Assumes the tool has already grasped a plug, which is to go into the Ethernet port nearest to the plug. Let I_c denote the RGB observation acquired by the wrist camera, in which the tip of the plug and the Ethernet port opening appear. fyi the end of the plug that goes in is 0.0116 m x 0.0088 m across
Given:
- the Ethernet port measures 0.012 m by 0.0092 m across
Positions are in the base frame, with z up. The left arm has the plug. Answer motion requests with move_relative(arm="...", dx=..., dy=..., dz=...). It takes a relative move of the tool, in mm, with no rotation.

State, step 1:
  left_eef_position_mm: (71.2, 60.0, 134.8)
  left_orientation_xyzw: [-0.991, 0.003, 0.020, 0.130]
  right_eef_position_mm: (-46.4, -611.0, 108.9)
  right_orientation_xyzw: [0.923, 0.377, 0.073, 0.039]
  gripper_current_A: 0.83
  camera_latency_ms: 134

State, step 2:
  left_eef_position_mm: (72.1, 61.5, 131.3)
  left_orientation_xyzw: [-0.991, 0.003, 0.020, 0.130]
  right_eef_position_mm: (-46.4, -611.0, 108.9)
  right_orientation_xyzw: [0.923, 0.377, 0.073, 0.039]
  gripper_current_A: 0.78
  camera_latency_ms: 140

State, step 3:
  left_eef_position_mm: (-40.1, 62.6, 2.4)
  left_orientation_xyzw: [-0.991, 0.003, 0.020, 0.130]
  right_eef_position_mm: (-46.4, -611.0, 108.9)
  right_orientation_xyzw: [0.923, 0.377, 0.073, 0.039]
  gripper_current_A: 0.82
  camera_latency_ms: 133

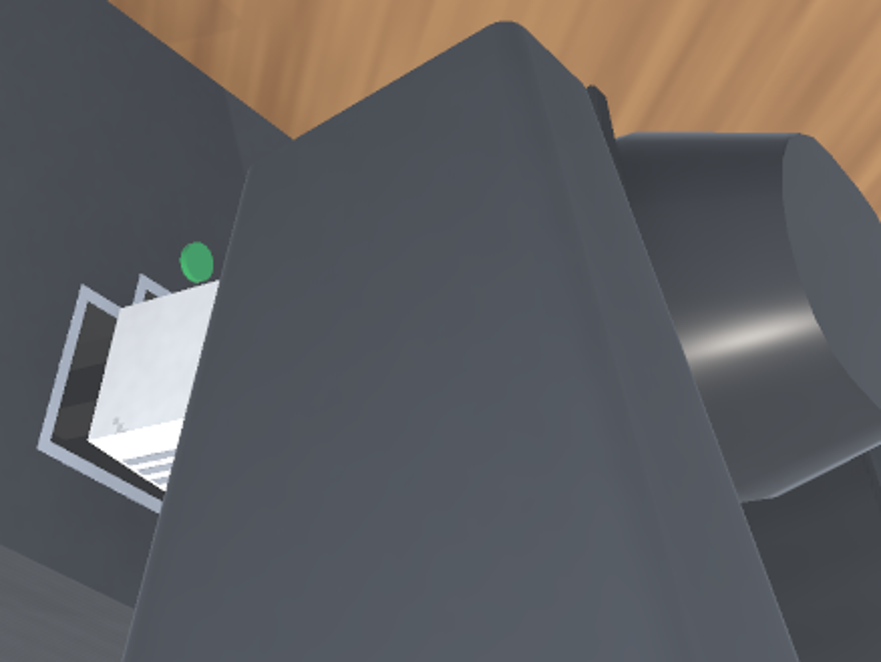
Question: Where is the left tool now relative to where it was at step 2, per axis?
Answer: (-112.2, 1.1, -128.9)

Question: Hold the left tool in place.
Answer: move_relative(arm="left", dx=0.0, dy=0.0, dz=0.0)
